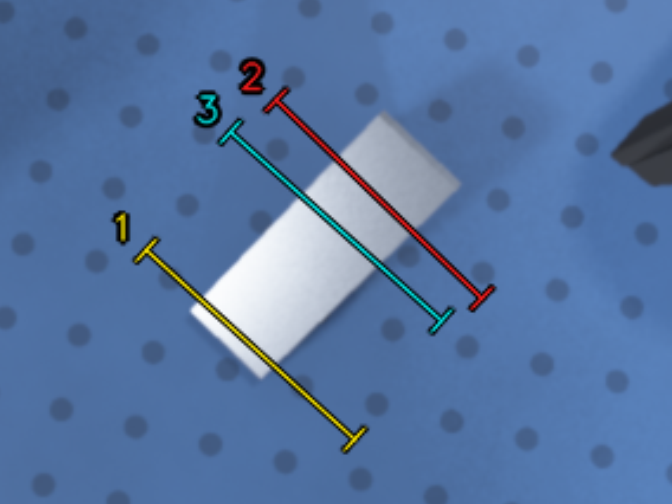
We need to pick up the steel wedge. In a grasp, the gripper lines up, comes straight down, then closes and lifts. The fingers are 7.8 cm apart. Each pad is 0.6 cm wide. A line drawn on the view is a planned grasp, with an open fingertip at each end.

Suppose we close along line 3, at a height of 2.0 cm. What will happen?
It's held firmly, and lifts cleanly.
